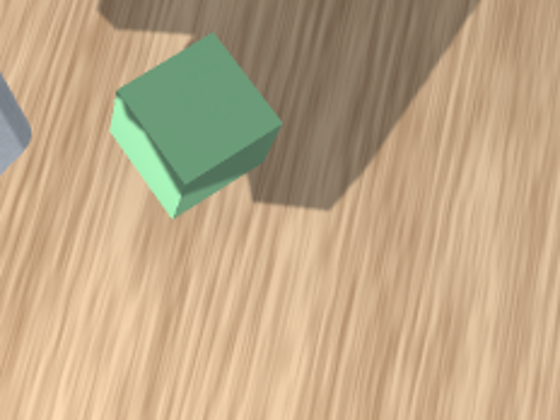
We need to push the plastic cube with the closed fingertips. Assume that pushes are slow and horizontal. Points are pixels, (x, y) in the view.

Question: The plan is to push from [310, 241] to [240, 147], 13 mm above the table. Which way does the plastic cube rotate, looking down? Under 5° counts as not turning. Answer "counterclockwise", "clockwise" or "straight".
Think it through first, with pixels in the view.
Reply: In the view, it goes mostly up.
The center of mass is at [192, 127].
The push's line passes right of the center of mass.
Pushing up, right of the center of mass, turns it counterclockwise.
Answer: counterclockwise
